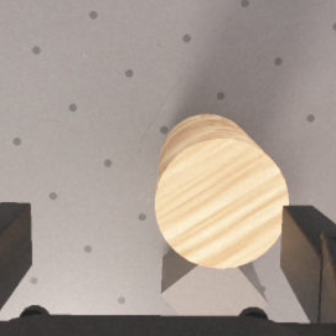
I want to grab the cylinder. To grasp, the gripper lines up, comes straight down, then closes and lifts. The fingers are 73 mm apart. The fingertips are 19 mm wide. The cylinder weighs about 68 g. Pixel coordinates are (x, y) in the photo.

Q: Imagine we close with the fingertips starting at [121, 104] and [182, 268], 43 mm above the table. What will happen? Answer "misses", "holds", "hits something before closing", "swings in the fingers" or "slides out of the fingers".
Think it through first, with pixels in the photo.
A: Way in: clear.
The fingers overlap it by 20 mm from their tips.
They meet a corner or a slope.
That's too steep for friction to hold.
Answer: slides out of the fingers
